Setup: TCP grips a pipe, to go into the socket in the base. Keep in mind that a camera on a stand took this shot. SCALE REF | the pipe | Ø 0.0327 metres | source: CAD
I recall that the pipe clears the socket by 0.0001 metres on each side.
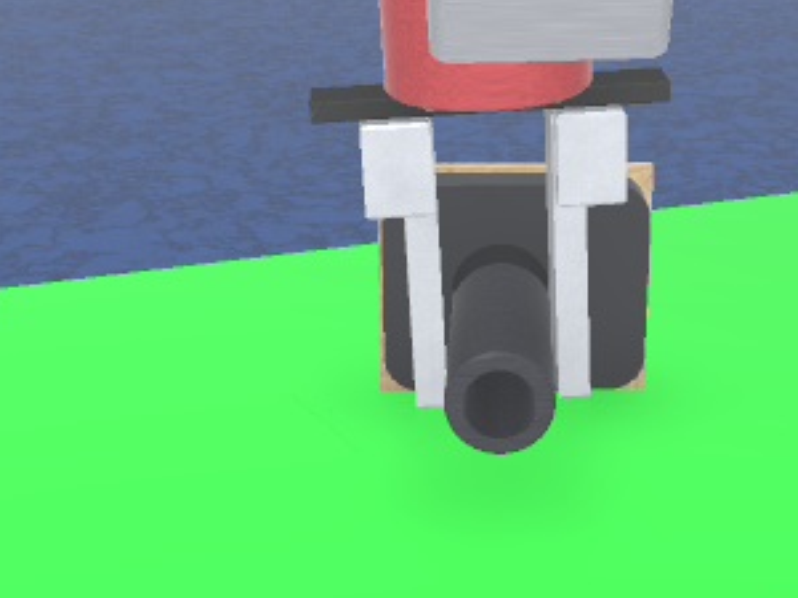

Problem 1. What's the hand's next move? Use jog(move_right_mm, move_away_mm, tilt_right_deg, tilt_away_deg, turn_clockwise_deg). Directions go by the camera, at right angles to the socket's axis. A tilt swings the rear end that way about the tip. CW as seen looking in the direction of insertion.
jog(0.4, -2.8, 3, 0, 0)
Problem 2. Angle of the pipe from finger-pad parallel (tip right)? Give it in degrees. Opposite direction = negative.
5
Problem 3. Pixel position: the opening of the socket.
(500, 290)
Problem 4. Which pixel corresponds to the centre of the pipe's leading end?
(501, 310)
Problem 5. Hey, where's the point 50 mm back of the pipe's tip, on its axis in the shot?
(500, 368)
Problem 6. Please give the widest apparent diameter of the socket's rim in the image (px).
98 px
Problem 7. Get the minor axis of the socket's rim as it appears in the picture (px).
91 px
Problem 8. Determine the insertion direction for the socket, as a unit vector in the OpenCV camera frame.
[-0.02, -0.40, 0.92]
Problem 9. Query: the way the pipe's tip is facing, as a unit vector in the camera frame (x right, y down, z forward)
[0.02, -0.40, 0.92]
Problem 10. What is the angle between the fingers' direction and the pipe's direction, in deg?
89 degrees
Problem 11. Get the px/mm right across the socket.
3.0
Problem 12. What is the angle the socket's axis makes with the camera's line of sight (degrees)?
21 degrees
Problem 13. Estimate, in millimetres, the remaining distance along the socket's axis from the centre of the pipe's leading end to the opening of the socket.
Hard to tell from this far: probably 0 to 39 mm. A closer look would settle it.
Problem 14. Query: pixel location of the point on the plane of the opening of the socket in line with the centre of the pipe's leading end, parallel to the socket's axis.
(500, 298)
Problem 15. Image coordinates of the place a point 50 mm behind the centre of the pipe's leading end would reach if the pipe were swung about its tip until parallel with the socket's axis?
(507, 369)
